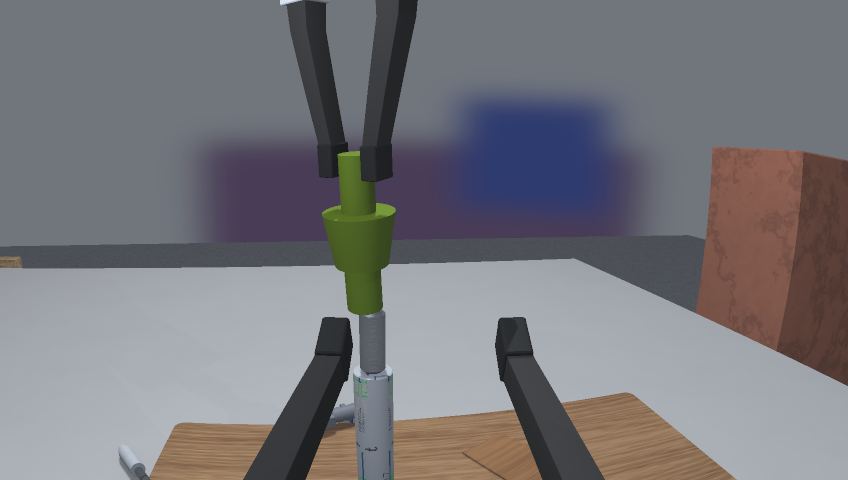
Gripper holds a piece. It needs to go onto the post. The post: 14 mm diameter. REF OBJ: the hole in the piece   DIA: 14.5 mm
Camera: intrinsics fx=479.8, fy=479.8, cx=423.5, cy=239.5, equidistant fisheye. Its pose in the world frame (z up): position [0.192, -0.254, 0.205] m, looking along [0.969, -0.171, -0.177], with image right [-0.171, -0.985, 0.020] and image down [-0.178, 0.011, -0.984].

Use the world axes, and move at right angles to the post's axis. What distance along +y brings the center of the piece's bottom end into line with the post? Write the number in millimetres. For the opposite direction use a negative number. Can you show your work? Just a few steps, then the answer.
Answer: Move right ≈ 3.5 mm, along [-0.06, -1.00, 0.00]
Move farther from the camera ≈ 4.8 mm, along [1.00, -0.06, 0.00]
y: 3.5 × -1.0 + 4.8 × -0.06 = -3.8 mm
=> -3.8

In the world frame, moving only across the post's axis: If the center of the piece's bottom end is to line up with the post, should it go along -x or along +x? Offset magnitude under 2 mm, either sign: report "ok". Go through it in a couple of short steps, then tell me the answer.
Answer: Move right ≈ 3.5 mm, along [-0.06, -1.00, 0.00]
Move farther from the camera ≈ 4.8 mm, along [1.00, -0.06, 0.00]
x: 3.5 × -0.06 + 4.8 × 1.0 = 4.6 mm
=> +x

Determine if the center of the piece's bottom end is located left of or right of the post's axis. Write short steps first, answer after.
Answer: Leading end at [365, 307], post at [372, 309]
Gap along the axis ≈ 2.8 mm
Pushed straight on, it lands at [365, 312]
Its miss has a component of 6.8 px left
Scale that way ≈ 1.93 px/mm
Offset = 6.8 / 1.93 = 3.5 mm
=> Left

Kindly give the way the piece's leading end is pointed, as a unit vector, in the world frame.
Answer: [0.13, -0.06, -0.99]

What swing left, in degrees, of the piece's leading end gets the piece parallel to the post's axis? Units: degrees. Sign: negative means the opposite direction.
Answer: 3

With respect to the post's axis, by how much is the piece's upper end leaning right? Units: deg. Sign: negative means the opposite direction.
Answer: -3

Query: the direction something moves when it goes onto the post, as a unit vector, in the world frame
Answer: [0.00, 0.00, -1.00]

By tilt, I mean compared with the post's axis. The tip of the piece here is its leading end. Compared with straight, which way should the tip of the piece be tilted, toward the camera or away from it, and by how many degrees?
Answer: Toward the camera, 8°

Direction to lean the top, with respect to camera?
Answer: Away from the camera.

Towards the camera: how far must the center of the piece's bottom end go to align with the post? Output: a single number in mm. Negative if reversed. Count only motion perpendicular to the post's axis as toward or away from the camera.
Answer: -4.8

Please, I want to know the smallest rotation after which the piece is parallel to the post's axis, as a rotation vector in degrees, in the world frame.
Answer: [4, 8, 0]
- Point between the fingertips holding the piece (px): [355, 176]
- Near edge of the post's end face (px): [372, 312]
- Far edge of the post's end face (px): [372, 306]
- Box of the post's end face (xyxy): [362, 306, 381, 312]
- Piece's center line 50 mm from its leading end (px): [358, 212]
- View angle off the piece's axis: 64°
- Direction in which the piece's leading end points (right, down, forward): [0.02, 0.95, 0.31]
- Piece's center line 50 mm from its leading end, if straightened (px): [364, 209]
